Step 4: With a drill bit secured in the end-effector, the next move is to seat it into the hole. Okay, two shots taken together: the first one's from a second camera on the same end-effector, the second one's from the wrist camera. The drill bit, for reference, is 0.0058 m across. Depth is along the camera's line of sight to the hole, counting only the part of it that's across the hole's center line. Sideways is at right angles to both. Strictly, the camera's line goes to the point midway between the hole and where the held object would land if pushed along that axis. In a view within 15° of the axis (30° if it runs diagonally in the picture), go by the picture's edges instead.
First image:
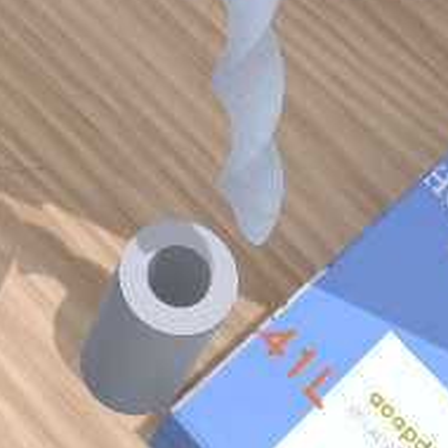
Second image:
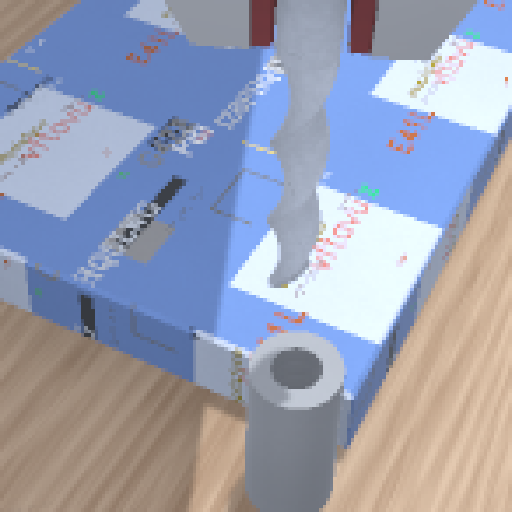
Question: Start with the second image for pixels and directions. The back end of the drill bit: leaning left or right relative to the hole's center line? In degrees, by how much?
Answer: Right, 1 degree
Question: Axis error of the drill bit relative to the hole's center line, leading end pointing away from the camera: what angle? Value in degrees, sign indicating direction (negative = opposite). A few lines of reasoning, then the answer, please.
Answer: Leading end at (288, 271)
30 mm back along its center line: (301, 118)
If it were straight, that would be at (300, 56)
The difference has a component of 52.3 px toward the camera
At about 6.25 px/mm, that's 52.3 / 6.25 = 8.4 mm
Its back end leans asin(8.4 / 30) = 16° that way, so its leading end points away from the camera
=> 16
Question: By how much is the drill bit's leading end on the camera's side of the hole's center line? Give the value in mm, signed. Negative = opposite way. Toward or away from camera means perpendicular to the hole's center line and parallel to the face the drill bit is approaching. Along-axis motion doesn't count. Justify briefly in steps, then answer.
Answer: The second image: leading end at (288, 271), hole at (296, 368)
The first image: leading end at (250, 217), hole at (179, 276)
Let g be the gap along the axis, d the offset away from the second image's camera, and s the offset to the right in the second image
s ≈ -1.6 mm
In the second image it looks 10.6 mm out along the axis: 0.63 g + 0.78 d + 0.01 s = 10.6
In the first image it looks 3.1 mm across the axis (right is positive): 1.0 d + 0.07 s = 3.1
Solving: g = 12.9 mm, d = 3.2 mm
=> -3.2
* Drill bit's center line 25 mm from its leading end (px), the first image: (246, 42)
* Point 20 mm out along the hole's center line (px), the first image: (231, 178)
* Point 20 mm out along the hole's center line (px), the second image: (304, 247)
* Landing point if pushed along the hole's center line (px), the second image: (284, 346)
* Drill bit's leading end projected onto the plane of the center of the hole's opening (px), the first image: (216, 276)
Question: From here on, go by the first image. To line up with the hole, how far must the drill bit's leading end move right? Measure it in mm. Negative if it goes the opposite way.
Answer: -3.1
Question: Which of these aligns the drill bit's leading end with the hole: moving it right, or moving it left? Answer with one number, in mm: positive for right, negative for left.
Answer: -3.1
